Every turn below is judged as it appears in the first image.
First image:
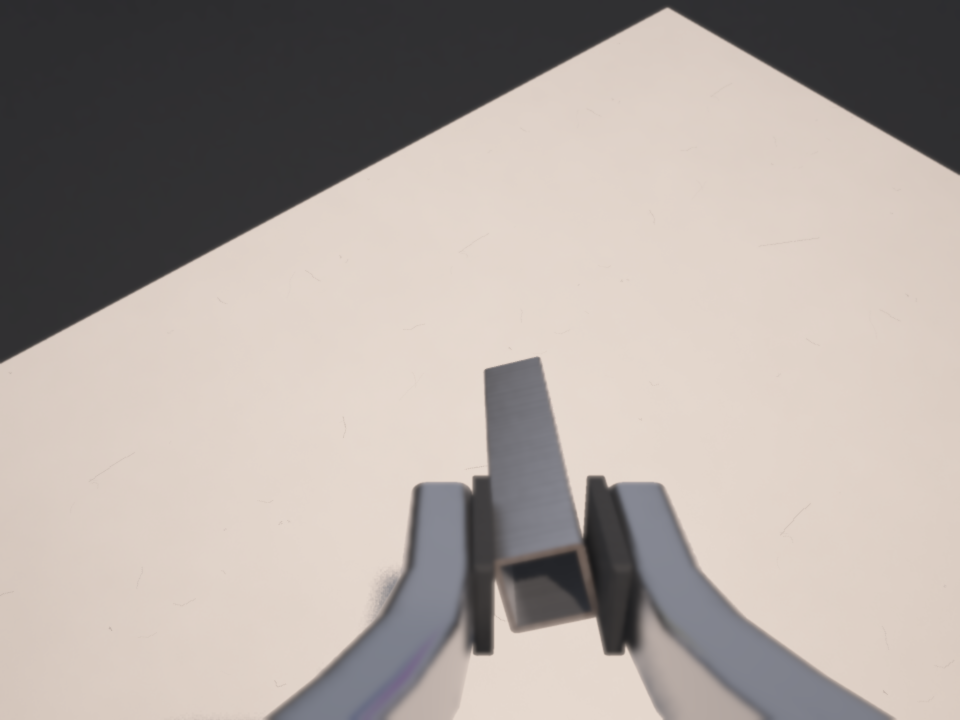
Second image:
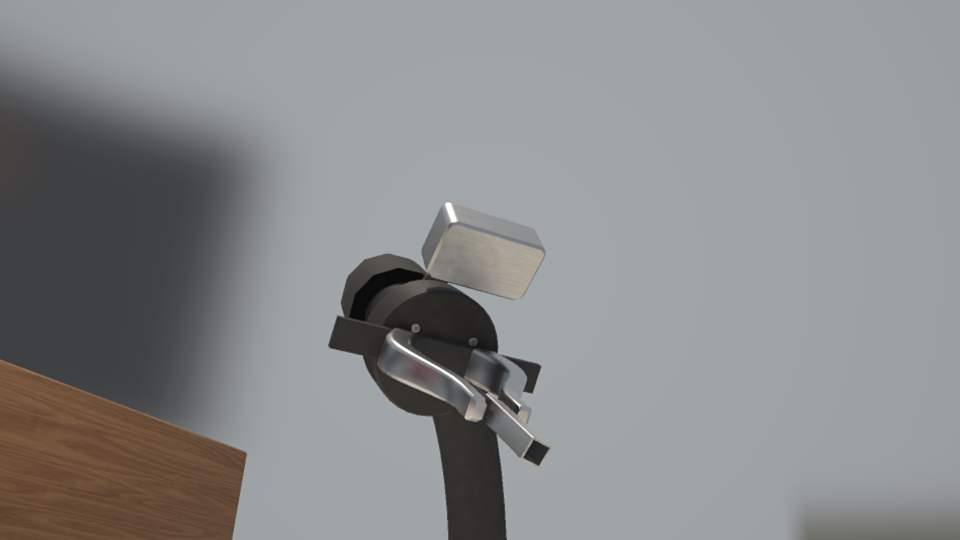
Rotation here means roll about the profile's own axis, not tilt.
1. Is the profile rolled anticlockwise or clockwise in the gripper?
anticlockwise
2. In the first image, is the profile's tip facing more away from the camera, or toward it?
away
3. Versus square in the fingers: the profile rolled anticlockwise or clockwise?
anticlockwise
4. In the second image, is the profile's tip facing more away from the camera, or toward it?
toward
